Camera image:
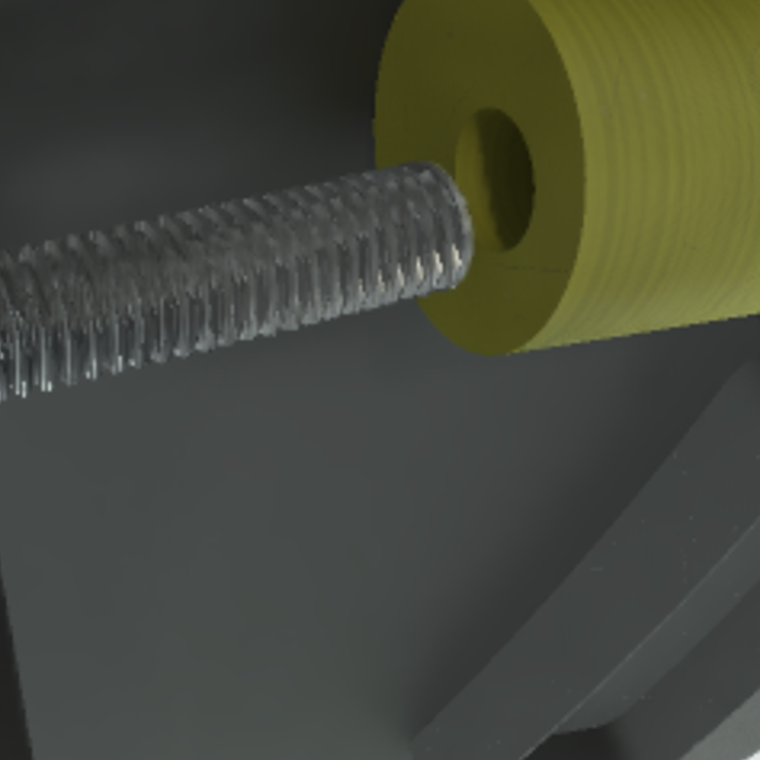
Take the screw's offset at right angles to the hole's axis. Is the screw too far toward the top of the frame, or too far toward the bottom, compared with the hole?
Too far toward the bottom
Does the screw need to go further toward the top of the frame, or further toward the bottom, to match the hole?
Further toward the top
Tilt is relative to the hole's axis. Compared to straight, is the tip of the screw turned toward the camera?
No
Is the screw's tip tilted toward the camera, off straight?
No.
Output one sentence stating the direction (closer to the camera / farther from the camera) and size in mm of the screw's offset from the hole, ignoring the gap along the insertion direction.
The screw is 5.0 mm farther from the camera.
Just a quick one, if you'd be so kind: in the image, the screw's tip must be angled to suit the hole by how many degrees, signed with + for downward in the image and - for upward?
+6.0°
